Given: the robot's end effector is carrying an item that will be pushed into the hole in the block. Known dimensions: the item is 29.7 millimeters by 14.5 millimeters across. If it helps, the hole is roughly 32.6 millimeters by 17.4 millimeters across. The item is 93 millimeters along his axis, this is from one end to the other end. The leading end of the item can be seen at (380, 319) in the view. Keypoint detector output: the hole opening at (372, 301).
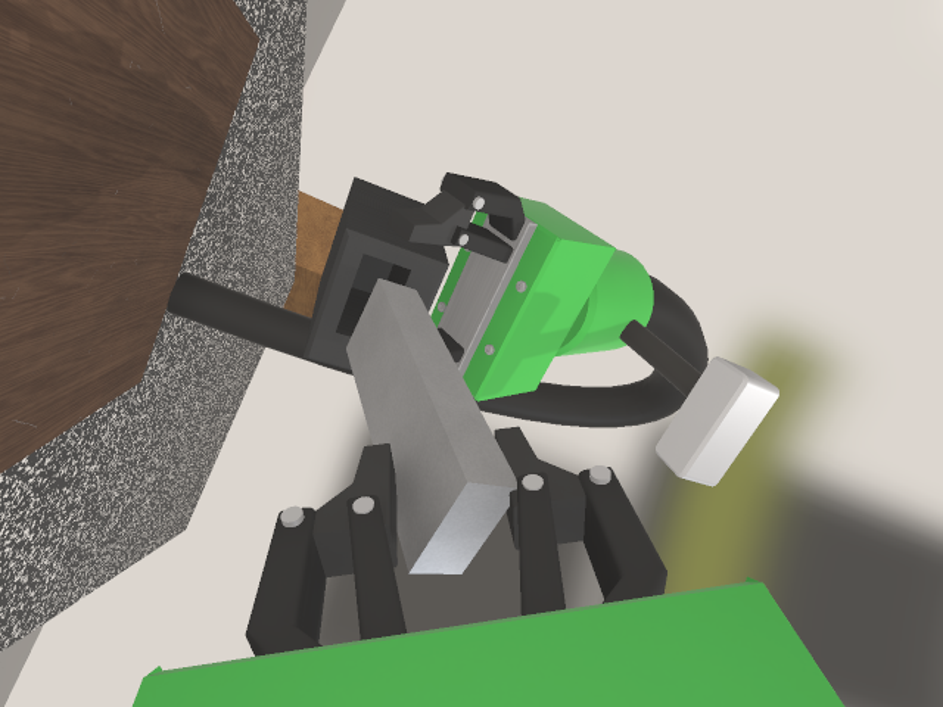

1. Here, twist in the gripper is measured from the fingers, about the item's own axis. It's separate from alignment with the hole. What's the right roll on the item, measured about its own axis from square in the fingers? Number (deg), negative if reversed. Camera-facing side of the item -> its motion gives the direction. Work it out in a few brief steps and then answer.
Across its tip, its midline runs from (361, 314) to (399, 324)
Square in the fingers, that would run from (360, 324) to (400, 315)
So it's rolled about 32° right
Answer: 32
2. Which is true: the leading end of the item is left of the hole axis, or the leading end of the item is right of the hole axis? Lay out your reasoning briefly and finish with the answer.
Tip at (380, 319), hole at (372, 301)
Gap along the axis ≈ 6.4 mm
Pushed straight in, it lands at (380, 311)
Its miss has a component of 8.3 px right
Scale that way ≈ 2.81 px/mm
Offset = 8.3 / 2.81 = 3.0 mm
Answer: Right
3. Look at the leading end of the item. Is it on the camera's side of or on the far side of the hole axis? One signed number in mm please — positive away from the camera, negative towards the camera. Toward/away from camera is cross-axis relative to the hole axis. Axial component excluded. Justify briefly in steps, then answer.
Tip at (380, 319), hole at (372, 301)
Gap along the axis ≈ 6.4 mm
Pushed straight in, it lands at (380, 311)
Its miss has a component of 9.5 px away from the camera
Scale that way ≈ 2.5 px/mm
Offset = 9.5 / 2.5 = 3.8 mm
Answer: 3.8
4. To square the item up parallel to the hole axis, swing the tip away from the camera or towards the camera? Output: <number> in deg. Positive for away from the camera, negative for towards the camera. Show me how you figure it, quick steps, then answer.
Tip at (380, 319)
50 mm back along its center line: (416, 409)
If it were straight, that would be at (381, 402)
The difference has a component of 9.8 px away from the camera
At about 2.88 px/mm, that's 9.8 / 2.88 = 3.4 mm
Its back end leans asin(3.4 / 50) = 4° that way, so its tip points towards the camera
Answer: 4
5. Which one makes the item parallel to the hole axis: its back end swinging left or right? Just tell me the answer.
Left
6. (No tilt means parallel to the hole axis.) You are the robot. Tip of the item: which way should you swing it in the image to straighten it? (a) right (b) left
a
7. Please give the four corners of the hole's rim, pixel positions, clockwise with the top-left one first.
(363, 253), (411, 270), (381, 345), (335, 332)
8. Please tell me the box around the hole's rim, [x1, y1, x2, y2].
[335, 253, 411, 345]
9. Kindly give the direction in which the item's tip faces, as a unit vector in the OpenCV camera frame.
[-0.33, -0.56, 0.76]
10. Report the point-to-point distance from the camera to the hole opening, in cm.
20.5 cm
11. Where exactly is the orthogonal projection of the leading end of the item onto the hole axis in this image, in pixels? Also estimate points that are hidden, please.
(372, 309)
